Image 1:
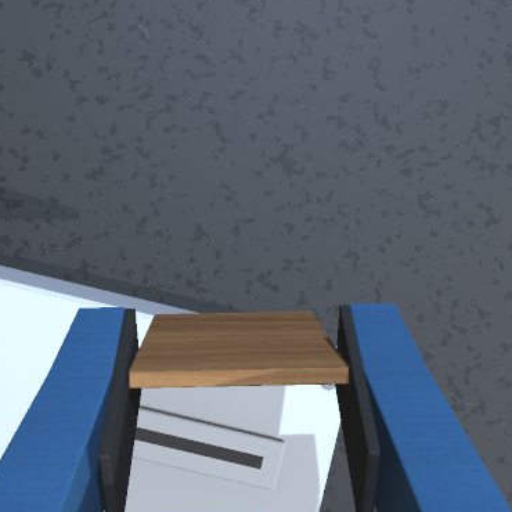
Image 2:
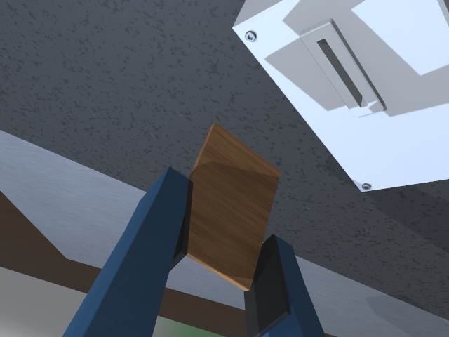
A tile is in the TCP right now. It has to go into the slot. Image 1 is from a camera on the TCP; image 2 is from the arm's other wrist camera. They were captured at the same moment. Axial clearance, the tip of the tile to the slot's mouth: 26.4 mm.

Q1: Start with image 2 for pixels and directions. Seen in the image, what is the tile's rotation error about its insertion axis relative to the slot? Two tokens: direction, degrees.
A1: anticlockwise 14
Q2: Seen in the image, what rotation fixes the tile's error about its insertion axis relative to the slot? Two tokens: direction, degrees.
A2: clockwise 14
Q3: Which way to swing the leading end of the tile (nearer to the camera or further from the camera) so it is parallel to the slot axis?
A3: Nearer
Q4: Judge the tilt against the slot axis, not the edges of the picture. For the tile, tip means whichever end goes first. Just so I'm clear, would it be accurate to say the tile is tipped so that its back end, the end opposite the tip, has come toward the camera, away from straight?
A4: Yes
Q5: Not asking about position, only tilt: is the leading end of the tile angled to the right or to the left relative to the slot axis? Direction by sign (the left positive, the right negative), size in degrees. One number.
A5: +1
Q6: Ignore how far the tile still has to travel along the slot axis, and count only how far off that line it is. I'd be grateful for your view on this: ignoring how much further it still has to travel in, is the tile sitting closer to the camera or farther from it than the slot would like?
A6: farther
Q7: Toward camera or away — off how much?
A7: 23.9 mm away from the camera.
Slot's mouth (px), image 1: [194, 447]
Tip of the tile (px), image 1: [233, 318]
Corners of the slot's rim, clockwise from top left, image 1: [128, 425], [263, 456], [260, 469], [125, 437]
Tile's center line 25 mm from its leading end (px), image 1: [235, 342]
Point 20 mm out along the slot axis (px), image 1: [190, 470]
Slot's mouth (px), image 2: [343, 75]
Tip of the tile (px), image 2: [247, 148]
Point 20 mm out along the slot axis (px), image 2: [335, 114]
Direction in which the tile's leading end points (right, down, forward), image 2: [0.28, -0.75, 0.61]
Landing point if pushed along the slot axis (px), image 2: [264, 101]
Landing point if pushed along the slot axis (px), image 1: [233, 307]
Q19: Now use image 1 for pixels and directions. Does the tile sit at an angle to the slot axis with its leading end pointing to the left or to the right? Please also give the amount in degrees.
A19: Left, 1°
